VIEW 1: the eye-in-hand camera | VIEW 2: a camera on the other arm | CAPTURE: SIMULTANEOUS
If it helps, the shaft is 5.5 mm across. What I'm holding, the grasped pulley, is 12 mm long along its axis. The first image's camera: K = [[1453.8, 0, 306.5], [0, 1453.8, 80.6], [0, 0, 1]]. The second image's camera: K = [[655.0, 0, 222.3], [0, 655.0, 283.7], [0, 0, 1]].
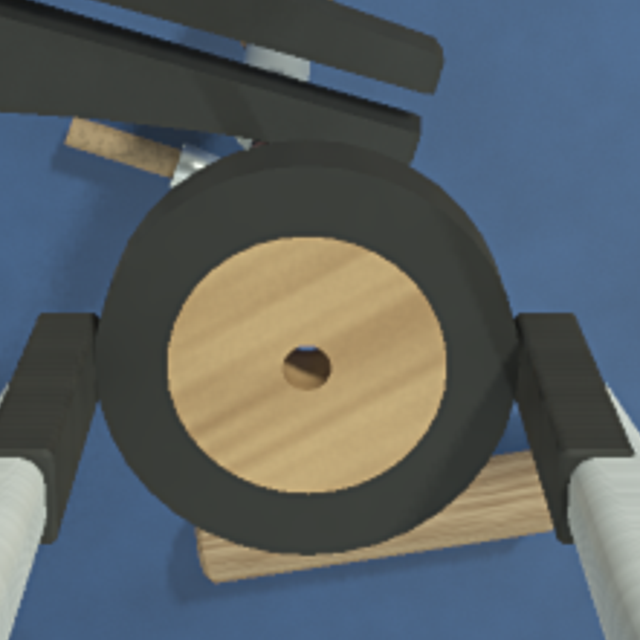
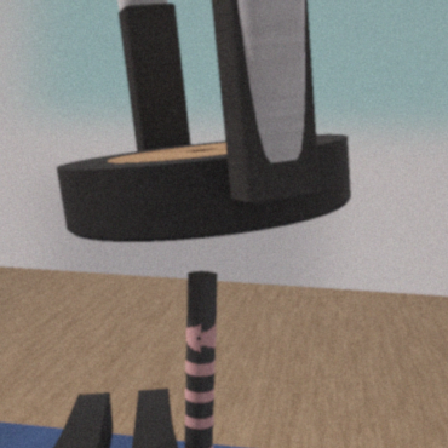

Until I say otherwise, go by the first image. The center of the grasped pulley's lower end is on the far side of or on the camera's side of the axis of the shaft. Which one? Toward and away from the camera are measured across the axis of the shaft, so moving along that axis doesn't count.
Far side

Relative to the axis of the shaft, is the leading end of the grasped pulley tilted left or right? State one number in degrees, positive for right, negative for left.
-1

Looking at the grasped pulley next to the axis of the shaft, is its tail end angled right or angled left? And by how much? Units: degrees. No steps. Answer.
1° right

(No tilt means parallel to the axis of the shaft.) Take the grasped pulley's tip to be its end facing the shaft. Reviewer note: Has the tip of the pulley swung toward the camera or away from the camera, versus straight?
The tip has swung 8° away from the camera.

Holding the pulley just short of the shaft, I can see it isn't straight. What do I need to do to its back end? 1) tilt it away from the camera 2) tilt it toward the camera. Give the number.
1
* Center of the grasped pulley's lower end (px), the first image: [306, 329]
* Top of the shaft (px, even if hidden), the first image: [253, 267]
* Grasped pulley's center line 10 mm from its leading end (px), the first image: [306, 362]
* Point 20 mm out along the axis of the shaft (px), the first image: [244, 346]
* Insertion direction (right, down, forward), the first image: [0.02, -0.38, 0.92]
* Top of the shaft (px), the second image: [202, 274]
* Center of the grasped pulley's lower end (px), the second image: [208, 212]
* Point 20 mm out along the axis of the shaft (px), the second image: [205, 162]
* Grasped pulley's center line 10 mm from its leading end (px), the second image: [202, 159]
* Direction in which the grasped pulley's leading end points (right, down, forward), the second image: [0.10, 0.96, 0.26]
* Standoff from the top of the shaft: 10.2 mm
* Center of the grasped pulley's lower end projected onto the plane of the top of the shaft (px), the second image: [207, 264]
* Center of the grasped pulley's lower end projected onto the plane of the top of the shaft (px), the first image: [308, 289]
